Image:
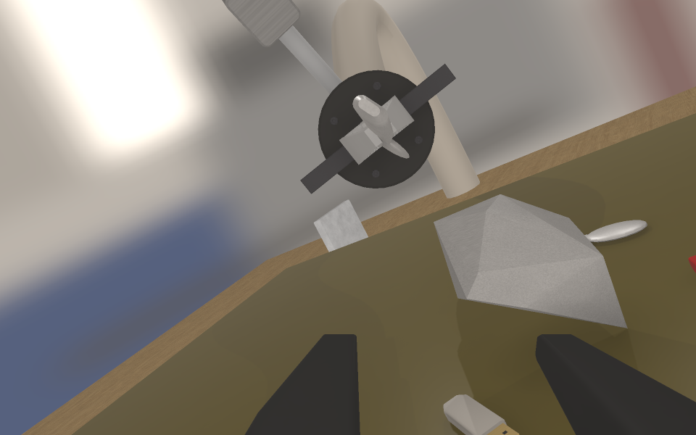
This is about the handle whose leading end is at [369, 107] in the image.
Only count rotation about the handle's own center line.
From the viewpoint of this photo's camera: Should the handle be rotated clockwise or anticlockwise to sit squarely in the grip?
clockwise
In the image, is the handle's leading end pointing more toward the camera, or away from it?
toward
